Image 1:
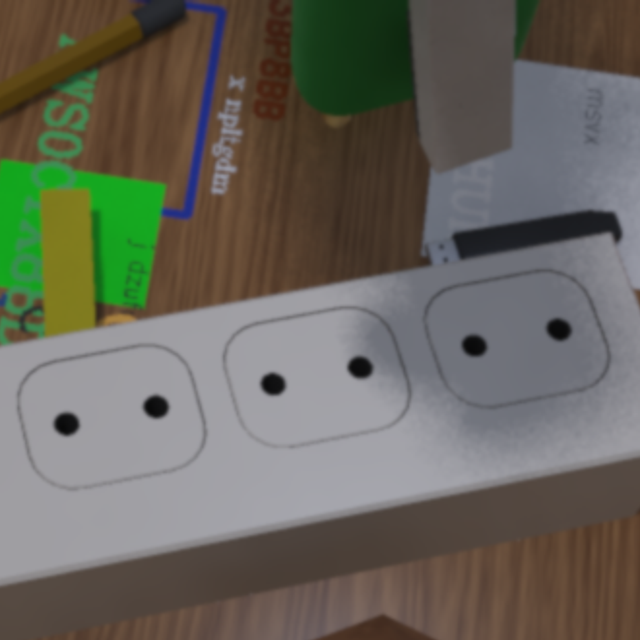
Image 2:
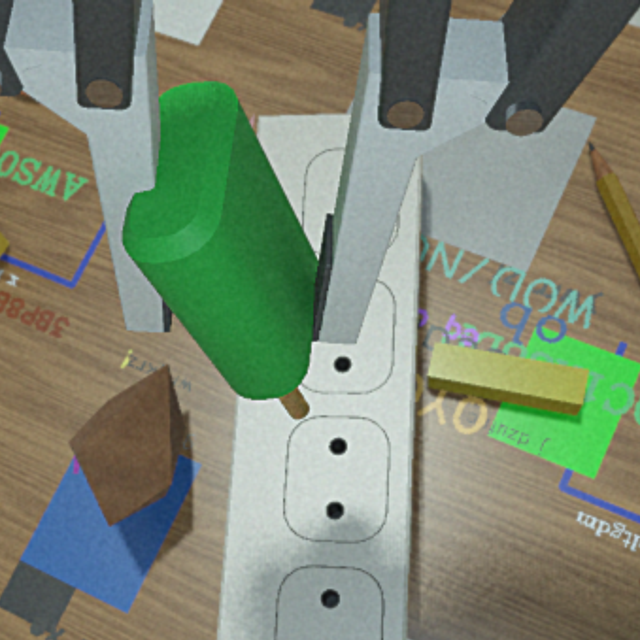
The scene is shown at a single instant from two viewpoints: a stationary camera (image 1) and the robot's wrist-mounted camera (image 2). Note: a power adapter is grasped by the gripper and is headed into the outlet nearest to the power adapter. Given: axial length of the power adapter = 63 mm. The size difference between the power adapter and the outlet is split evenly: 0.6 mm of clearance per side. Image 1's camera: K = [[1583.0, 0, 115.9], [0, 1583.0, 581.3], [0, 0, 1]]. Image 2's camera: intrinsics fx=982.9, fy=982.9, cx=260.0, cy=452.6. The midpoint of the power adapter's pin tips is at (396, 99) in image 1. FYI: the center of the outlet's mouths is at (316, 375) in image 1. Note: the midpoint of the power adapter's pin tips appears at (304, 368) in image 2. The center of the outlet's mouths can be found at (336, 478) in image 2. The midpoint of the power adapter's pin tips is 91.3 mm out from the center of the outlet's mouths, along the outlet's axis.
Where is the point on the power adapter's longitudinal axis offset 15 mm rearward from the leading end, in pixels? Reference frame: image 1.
(404, 57)
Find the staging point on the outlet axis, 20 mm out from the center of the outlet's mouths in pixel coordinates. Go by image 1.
(331, 328)
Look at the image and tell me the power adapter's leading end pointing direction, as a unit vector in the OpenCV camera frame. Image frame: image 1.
[0.09, 0.11, 0.99]
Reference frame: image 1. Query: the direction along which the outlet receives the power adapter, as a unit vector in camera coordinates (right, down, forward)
[-0.03, 0.35, 0.94]
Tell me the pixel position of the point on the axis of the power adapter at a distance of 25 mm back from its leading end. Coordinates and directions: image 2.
(262, 300)
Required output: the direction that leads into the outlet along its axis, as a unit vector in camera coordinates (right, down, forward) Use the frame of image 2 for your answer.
[0.15, 0.25, 0.96]
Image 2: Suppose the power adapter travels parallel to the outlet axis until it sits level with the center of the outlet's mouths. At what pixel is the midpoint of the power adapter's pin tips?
(338, 475)
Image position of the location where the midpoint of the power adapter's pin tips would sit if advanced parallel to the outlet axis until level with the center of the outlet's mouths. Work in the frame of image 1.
(312, 375)
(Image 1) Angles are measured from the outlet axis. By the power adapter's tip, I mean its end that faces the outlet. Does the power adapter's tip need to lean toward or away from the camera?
It needs to lean toward the camera.
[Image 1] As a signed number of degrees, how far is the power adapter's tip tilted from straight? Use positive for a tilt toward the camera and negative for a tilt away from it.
-16°
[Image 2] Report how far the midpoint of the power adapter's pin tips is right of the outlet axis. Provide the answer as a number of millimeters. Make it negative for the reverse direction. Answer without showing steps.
0
